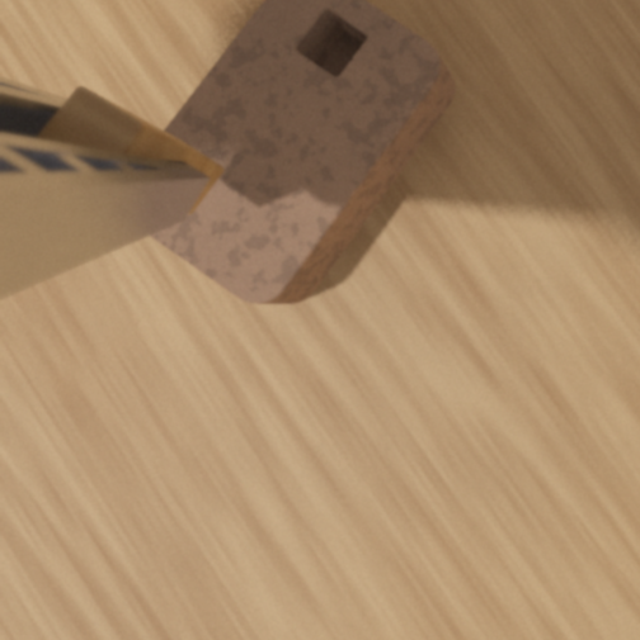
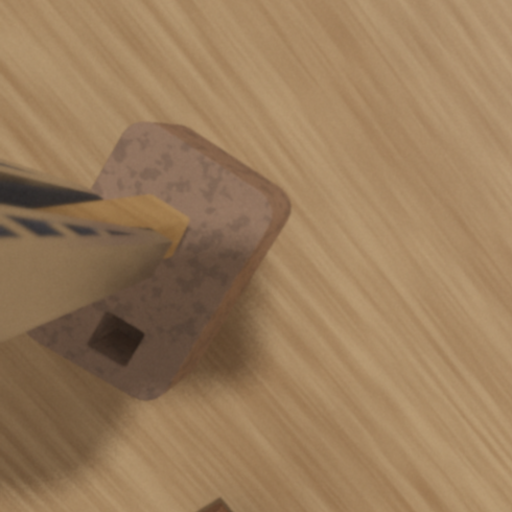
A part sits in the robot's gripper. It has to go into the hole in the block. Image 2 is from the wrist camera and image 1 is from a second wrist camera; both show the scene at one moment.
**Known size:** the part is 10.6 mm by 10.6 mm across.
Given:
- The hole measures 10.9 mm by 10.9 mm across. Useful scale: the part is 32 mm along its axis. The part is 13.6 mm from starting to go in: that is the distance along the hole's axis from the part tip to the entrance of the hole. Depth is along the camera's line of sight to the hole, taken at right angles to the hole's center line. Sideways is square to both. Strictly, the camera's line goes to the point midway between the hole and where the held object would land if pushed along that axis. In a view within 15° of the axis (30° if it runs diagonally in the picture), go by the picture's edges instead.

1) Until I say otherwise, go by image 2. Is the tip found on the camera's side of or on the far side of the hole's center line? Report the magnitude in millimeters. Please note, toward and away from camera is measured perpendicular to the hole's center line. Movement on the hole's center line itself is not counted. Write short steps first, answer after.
Image 2: tip at [160, 225], hole at [115, 339]
Image 1: tip at [183, 176], hole at [331, 42]
Let g be the gap along the axis, d the offset away from image 2's camera, and s the offset downward in image 2
s ≈ -20.6 mm
In image 2 it looks -19.4 mm out along the axis: 0.56 g + 0.83 d + 0.08 s = -19.4
In image 1 it looks 0.2 mm out along the axis: 0.45 g - 0.35 d + 0.82 s = 0.2
Solving: g = 14.0 mm, d = -30.8 mm
So: 30.8 mm to the camera's side

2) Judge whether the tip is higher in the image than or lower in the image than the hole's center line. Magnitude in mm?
20.6 mm higher

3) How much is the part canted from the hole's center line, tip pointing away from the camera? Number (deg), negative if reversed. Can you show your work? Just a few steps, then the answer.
If it were straight, the part would be seen about 27° from end-on
It's seen about 34° from end-on
Its rear end leans 34 - 27 = 7° away from the camera, so its tip points towards the camera
So: -7

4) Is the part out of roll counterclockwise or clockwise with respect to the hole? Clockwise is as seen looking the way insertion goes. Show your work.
Across its tip, its midline runs from [150, 245] to [170, 205]
Matched to the hole, that would run from [149, 245] to [170, 206]
So it's rolled about 2° counterclockwise
So: counterclockwise
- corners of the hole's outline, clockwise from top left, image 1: [325, 7], [368, 35], [336, 78], [293, 49]
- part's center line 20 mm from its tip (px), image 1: [129, 152]
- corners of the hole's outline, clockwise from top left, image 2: [105, 310], [145, 334], [124, 368], [85, 345]
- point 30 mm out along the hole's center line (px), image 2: [31, 383]
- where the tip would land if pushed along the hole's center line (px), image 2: [188, 219]
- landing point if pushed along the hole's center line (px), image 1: [220, 188]
